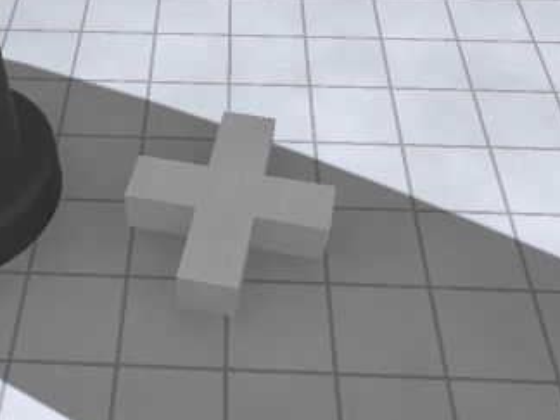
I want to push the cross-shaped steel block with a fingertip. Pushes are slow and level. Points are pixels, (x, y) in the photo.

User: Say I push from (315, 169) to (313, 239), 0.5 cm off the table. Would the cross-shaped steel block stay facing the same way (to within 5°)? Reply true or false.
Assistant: false
